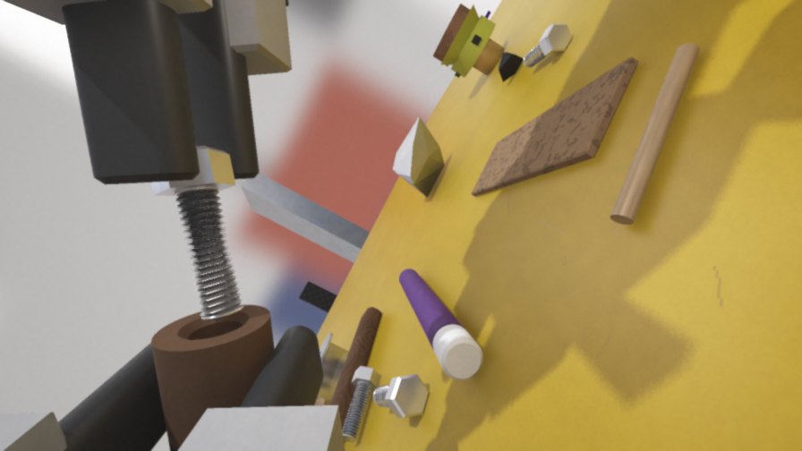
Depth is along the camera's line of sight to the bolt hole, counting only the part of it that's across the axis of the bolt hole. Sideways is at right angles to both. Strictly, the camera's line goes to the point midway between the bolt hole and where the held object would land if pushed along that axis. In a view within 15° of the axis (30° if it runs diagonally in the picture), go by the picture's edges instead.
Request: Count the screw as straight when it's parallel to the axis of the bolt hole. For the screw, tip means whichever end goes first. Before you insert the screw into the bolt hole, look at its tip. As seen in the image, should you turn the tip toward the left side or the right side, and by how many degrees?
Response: The left side, 3 degrees

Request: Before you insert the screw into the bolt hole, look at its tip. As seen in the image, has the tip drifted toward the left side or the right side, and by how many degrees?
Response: The right side, 3 degrees

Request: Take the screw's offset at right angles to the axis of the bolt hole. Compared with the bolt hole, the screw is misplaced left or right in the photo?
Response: Right

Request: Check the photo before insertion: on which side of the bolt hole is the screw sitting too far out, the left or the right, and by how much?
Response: The right, 1.7 mm

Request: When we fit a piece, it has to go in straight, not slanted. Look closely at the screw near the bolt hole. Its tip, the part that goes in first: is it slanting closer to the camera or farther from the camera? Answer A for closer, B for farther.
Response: A

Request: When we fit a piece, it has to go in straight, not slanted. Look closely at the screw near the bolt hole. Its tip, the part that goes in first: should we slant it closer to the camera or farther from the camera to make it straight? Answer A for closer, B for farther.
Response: B

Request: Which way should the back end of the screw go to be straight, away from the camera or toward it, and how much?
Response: Toward the camera, 9 degrees.

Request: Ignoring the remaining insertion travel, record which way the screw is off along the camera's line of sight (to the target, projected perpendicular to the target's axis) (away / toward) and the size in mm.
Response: Away, 2.8 mm

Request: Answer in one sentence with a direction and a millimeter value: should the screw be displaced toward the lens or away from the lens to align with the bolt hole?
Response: It should be displaced 2.8 mm toward the lens.

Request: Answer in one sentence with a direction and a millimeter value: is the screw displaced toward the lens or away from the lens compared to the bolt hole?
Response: It is displaced 2.8 mm away from the lens.
